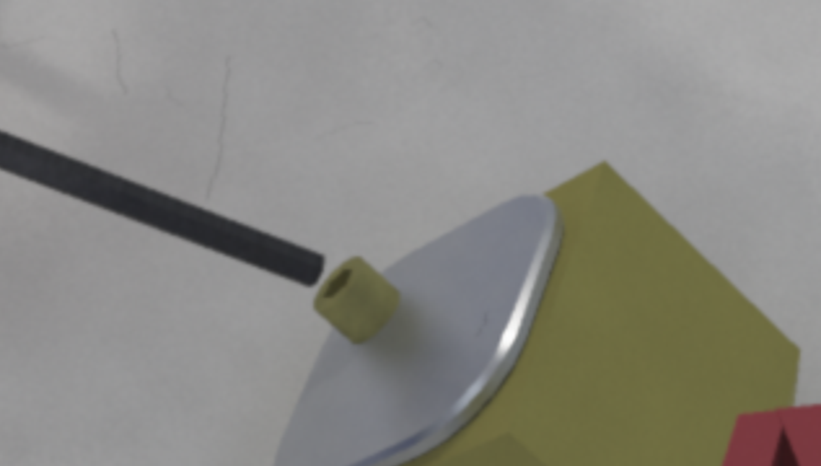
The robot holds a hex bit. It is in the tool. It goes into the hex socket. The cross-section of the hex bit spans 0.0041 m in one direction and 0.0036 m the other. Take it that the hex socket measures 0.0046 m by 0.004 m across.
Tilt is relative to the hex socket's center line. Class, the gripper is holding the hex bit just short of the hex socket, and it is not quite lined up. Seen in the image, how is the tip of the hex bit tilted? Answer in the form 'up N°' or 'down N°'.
up 20°

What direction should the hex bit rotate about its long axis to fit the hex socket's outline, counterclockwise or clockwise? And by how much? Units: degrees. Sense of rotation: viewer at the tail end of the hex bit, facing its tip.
Can't tell exactly from this view: somewhere between 23 degrees clockwise and 10 degrees counterclockwise. A closer look or another angle would help.

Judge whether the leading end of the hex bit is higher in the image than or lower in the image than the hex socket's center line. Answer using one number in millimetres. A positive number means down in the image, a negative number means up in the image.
0.4

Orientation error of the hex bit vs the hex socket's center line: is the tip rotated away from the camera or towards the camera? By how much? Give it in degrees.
towards, 6 degrees

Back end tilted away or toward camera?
away

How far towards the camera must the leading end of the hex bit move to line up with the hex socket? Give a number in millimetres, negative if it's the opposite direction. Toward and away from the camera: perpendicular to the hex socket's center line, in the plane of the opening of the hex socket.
0.5
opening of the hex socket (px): [337, 283]
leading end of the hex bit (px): [319, 272]
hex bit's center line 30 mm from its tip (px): [63, 174]
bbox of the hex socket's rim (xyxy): [323, 269, 351, 298]
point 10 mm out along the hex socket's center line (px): [273, 226]
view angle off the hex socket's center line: 70 degrees
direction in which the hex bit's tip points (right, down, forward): [0.90, 0.35, 0.25]
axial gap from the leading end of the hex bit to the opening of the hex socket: 2.3 mm
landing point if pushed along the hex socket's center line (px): [334, 285]
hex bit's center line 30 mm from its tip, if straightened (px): [118, 94]
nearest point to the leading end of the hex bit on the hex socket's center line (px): [322, 270]
